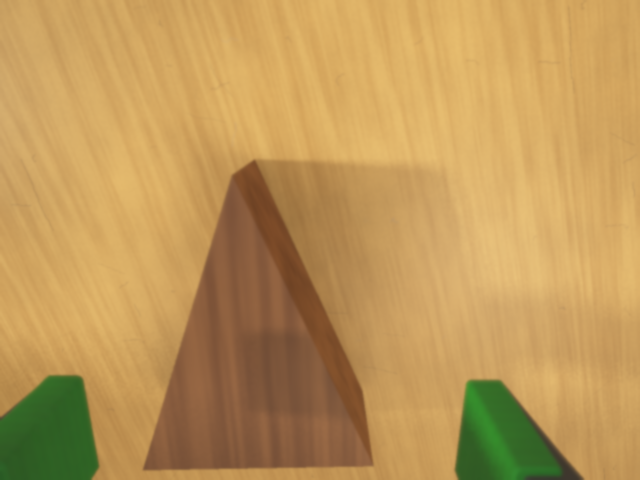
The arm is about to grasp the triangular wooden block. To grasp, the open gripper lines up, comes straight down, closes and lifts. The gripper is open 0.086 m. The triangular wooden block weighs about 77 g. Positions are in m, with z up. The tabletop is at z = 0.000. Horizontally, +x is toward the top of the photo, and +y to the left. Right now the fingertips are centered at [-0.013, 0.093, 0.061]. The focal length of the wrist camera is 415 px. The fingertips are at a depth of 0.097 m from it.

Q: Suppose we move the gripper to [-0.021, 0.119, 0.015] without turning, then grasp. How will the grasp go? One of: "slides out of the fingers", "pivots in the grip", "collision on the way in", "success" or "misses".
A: collision on the way in

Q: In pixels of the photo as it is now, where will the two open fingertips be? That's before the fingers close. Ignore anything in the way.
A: [91, 344] and [339, 346]

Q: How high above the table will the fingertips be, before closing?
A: 0.015 m

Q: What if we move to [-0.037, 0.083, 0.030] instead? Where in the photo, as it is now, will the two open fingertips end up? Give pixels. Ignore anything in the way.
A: [185, 413] and [450, 416]
